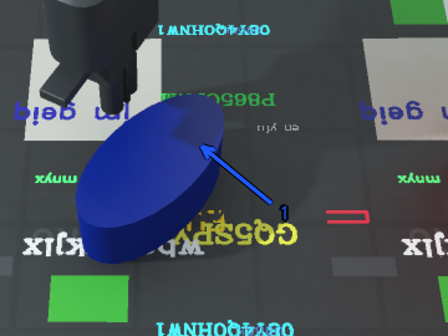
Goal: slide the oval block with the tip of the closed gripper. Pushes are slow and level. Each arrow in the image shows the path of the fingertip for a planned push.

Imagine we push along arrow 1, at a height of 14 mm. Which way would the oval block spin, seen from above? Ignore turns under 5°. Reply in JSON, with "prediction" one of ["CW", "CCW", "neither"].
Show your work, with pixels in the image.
The push goes from (270, 202) to (202, 147).
In the image, it goes mostly left.
The center of mass is at (152, 178).
The push's line passes above the center of mass.
Pushing left, above the center of mass, turns it counterclockwise.
Answer: {"prediction": "CCW"}
